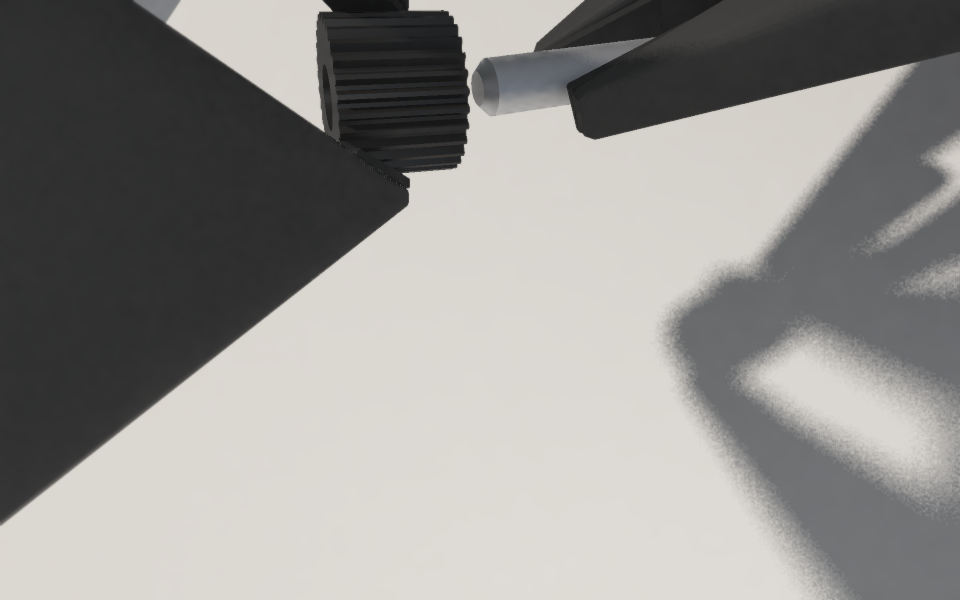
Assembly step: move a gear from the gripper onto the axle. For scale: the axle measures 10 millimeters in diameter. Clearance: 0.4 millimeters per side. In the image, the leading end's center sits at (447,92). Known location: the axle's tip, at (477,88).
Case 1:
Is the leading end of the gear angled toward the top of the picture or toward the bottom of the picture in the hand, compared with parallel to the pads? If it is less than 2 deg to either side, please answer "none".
Up
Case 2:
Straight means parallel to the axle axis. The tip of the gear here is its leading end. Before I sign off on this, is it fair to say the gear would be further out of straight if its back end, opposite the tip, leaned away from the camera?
Yes
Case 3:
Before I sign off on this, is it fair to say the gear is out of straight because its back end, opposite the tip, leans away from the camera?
Yes
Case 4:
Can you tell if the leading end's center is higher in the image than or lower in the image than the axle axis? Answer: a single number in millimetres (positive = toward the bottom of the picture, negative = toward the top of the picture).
-0.2
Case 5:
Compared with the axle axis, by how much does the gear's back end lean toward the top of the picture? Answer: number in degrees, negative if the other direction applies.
5
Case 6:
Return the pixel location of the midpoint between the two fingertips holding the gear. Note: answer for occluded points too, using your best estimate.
(380,104)
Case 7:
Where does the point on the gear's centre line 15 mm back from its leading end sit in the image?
(360,96)
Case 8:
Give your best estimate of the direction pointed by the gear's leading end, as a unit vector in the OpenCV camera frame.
[0.95, -0.13, 0.29]
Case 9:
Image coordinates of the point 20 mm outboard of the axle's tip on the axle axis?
(365,104)
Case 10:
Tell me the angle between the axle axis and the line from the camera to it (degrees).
69
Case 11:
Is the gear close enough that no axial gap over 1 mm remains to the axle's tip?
No
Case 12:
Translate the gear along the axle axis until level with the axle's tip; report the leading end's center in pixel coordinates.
(477,88)
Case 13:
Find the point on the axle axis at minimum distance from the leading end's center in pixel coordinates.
(447,93)
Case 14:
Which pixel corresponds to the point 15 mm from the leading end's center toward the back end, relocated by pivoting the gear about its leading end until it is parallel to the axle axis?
(361,103)
